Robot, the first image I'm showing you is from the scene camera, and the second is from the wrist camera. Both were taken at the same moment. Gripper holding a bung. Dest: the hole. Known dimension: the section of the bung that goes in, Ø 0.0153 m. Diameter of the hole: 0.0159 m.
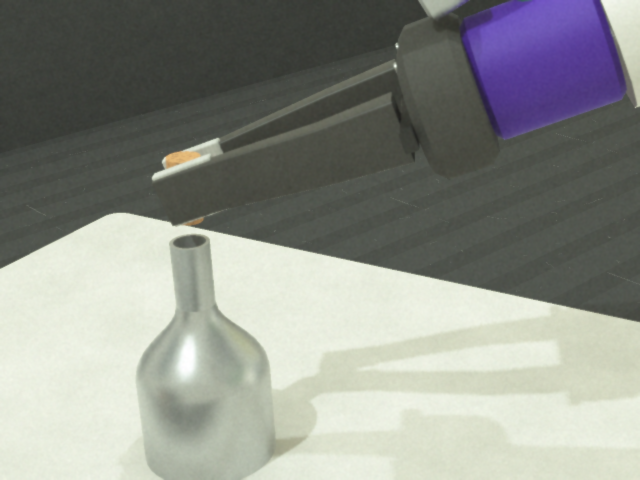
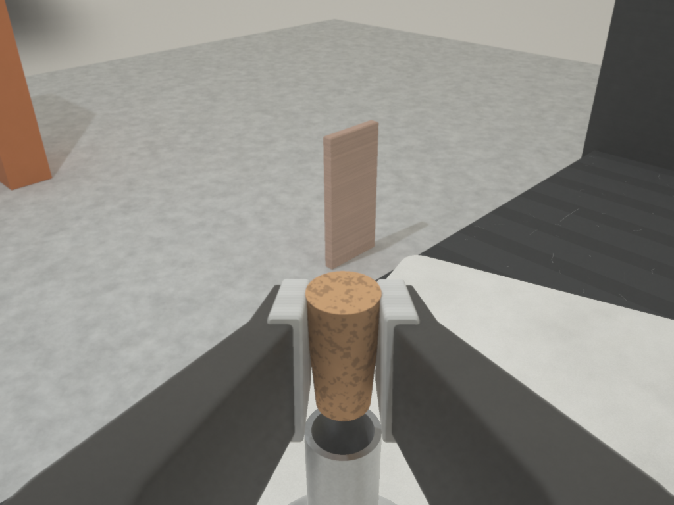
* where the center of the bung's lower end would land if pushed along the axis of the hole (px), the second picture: (343, 432)
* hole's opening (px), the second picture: (342, 429)
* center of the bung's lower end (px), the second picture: (343, 400)
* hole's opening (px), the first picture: (189, 241)
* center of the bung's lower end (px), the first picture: (189, 220)
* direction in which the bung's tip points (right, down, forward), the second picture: [0.00, 0.86, 0.51]
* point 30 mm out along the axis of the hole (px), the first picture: (183, 182)
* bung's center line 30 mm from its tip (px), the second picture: (343, 297)
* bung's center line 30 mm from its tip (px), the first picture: (183, 160)
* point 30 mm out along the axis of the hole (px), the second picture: (343, 335)
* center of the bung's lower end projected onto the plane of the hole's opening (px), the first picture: (191, 241)

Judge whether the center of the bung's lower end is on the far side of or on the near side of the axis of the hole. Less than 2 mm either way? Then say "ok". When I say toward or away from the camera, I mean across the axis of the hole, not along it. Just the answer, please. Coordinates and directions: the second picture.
ok

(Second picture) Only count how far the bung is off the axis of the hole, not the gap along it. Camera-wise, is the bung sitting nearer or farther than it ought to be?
nearer

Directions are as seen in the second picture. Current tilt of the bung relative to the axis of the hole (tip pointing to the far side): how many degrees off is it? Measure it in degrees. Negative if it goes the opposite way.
0
